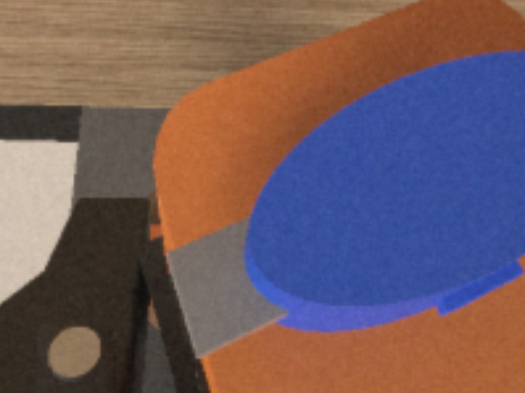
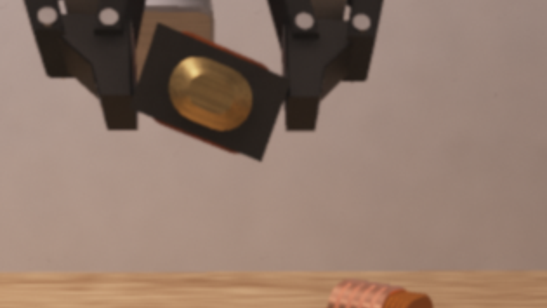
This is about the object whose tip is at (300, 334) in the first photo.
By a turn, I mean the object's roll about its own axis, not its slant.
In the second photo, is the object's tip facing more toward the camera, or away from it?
Toward
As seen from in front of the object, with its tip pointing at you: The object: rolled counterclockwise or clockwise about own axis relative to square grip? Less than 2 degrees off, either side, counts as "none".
Clockwise
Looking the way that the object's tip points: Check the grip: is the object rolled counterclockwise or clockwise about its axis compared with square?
Counterclockwise
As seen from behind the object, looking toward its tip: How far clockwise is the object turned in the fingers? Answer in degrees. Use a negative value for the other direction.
-22
